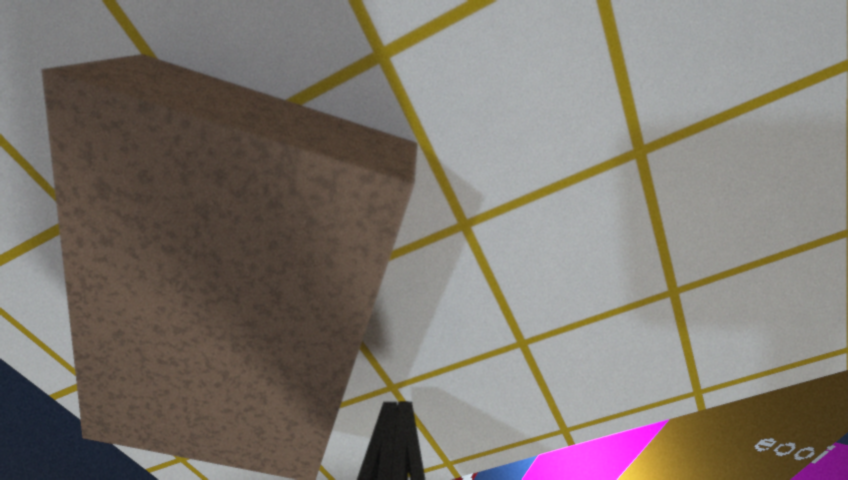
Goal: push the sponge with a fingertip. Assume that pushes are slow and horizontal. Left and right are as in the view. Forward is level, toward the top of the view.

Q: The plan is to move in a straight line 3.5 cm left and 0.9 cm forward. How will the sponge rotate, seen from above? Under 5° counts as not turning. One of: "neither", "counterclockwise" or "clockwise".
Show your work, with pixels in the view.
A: The push goes from (398, 416) to (272, 393).
In the view, it goes mostly left.
The center of mass is at (240, 298).
The push's line passes below the center of mass.
Pushing left, below the center of mass, turns it clockwise.
Answer: clockwise

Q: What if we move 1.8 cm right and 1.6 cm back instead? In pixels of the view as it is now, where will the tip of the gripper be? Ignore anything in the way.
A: (458, 452)
